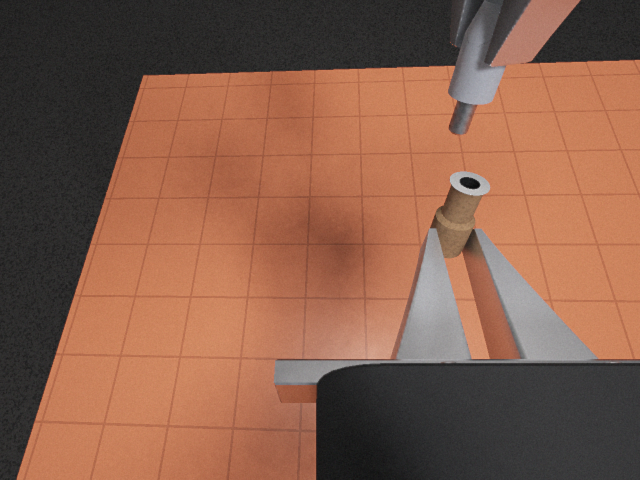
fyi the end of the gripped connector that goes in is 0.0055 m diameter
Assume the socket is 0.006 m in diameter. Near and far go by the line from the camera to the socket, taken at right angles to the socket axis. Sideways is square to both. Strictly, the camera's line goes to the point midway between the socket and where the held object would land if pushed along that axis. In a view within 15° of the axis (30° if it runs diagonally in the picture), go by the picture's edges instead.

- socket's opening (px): (469, 183)
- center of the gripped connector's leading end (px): (457, 132)
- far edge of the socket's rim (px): (471, 177)
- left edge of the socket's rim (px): (459, 180)
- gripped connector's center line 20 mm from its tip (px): (482, 59)
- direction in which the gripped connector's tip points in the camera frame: [-0.04, 0.69, 0.72]
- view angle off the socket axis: 58°
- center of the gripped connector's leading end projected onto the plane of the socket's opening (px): (446, 162)
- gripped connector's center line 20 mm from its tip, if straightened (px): (482, 59)
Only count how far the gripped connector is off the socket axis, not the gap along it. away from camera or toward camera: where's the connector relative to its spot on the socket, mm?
away from camera, 7.3 mm
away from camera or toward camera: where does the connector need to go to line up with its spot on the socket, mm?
toward camera, 7.3 mm
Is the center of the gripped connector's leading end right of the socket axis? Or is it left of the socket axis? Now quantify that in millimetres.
8.4 mm left
